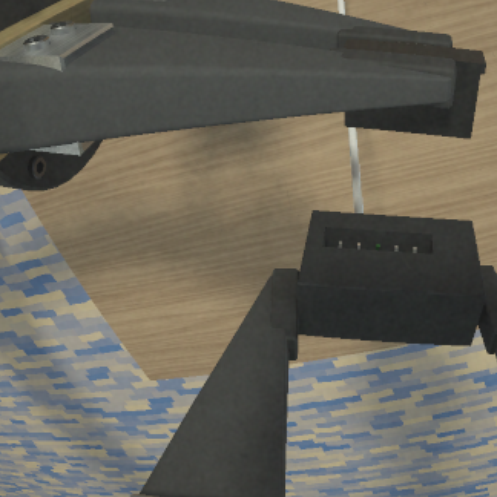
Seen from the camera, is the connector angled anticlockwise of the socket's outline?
No

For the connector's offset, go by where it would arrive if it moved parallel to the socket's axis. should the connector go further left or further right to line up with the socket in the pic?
further left
